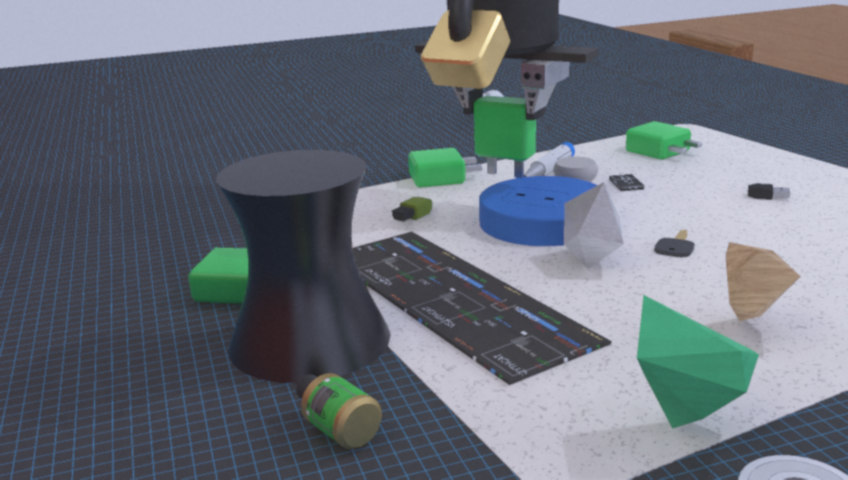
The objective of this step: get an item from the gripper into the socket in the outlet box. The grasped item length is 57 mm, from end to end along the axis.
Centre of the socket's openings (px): (534, 196)
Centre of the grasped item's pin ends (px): (505, 175)
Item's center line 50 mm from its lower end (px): (504, 109)
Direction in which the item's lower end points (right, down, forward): [0.05, 0.92, 0.38]
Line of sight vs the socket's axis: 70°
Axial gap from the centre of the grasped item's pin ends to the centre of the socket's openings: 8 mm
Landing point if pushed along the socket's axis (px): (505, 185)
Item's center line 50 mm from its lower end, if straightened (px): (504, 109)

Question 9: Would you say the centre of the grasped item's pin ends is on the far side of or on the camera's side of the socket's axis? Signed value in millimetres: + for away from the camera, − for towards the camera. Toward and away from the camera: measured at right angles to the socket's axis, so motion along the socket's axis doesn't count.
25

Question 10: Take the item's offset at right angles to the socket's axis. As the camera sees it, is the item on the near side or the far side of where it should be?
the far side

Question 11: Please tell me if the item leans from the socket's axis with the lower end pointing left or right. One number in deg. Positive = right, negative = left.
0

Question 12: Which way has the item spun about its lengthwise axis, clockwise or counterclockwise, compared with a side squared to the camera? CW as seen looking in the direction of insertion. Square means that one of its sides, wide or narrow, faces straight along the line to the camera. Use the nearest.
Clockwise
